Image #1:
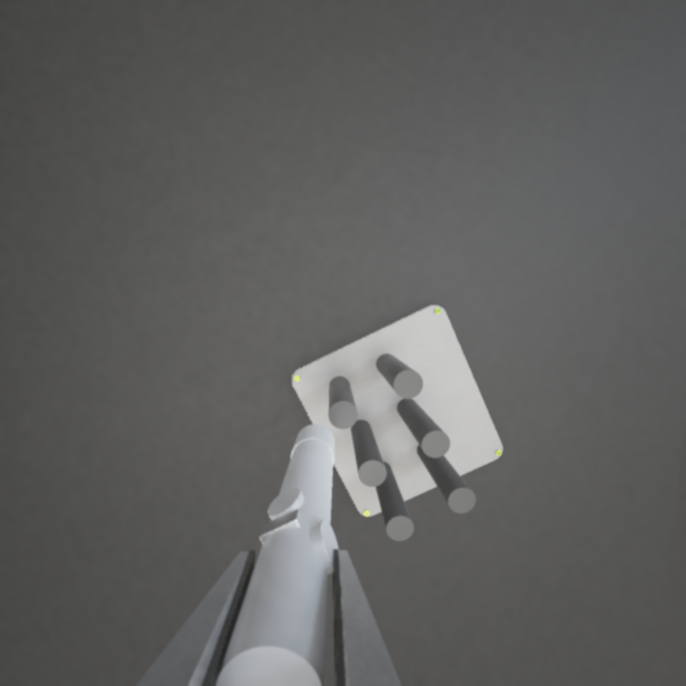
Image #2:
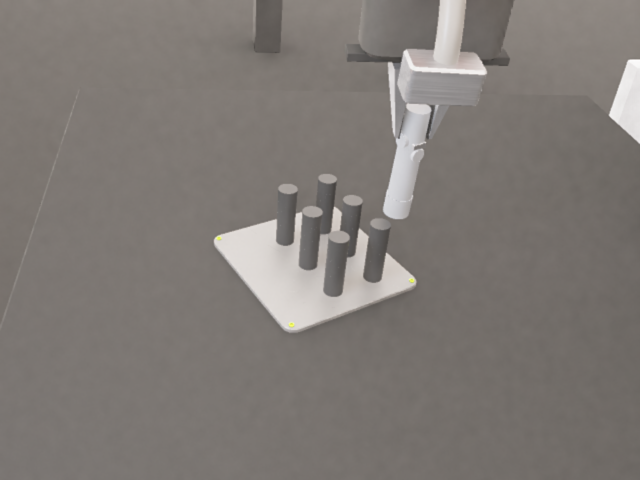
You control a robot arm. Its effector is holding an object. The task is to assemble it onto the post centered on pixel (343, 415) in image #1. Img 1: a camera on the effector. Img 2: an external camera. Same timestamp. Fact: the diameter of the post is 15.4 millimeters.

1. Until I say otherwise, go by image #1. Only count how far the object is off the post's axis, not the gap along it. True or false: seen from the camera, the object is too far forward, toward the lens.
False
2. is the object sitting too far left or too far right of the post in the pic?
too far left
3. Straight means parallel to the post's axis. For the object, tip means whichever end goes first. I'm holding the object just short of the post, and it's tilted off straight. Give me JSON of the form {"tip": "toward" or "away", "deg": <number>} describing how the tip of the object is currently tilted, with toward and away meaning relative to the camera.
{"tip": "away", "deg": 3.6}
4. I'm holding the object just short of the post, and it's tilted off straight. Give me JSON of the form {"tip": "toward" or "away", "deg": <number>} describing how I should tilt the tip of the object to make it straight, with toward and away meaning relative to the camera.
{"tip": "toward", "deg": 3.6}
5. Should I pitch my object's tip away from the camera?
No.
